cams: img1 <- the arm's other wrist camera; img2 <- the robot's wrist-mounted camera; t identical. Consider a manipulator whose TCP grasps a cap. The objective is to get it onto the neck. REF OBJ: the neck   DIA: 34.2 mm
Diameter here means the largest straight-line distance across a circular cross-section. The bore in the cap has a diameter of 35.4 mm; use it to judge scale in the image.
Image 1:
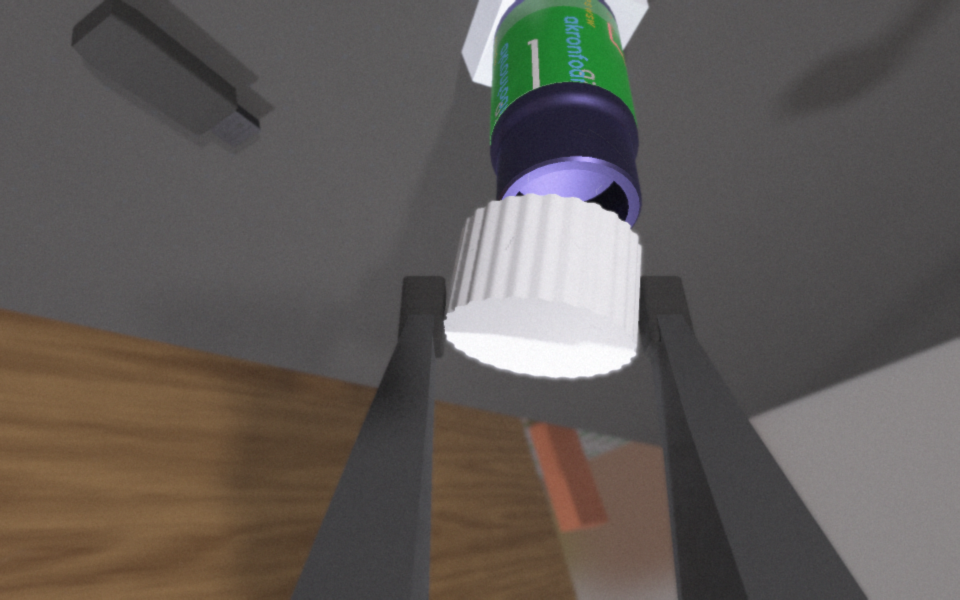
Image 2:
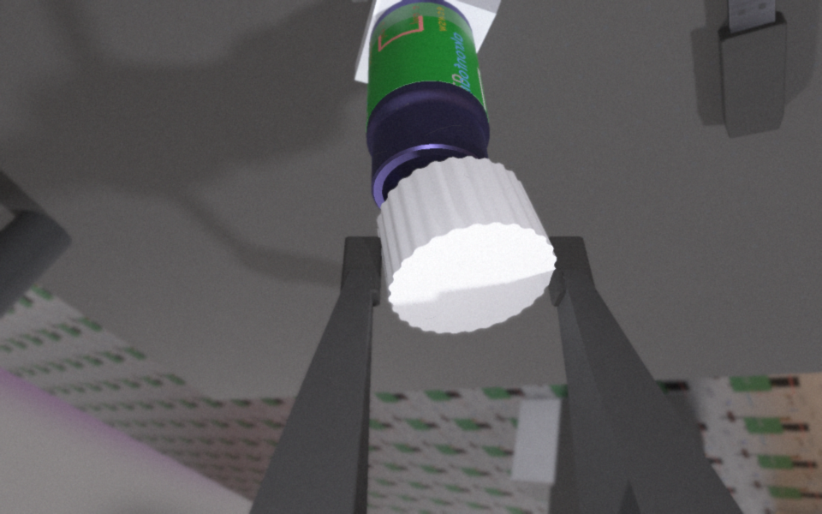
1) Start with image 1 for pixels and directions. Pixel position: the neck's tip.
(568, 214)
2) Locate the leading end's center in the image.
(549, 249)
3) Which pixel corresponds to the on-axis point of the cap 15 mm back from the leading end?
(541, 307)
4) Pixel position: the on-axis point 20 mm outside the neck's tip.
(573, 282)
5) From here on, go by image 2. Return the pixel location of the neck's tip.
(431, 191)
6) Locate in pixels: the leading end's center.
(451, 218)
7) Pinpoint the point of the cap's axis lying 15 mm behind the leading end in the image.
(464, 259)
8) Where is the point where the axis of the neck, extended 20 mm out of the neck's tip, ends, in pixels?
(435, 249)
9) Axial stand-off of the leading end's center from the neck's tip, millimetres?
10.4 mm
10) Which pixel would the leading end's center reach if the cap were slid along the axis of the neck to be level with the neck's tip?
(449, 189)
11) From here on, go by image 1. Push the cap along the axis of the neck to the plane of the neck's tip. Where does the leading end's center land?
(547, 215)
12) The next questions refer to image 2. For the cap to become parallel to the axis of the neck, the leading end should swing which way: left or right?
Right
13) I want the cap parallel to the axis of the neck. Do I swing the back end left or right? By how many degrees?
8 deg left
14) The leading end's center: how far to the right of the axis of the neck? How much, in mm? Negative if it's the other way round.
4.9
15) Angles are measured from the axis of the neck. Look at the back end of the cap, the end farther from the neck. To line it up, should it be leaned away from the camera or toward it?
Away
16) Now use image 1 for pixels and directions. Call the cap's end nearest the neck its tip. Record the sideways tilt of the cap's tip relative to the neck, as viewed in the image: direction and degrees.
Right, 9°
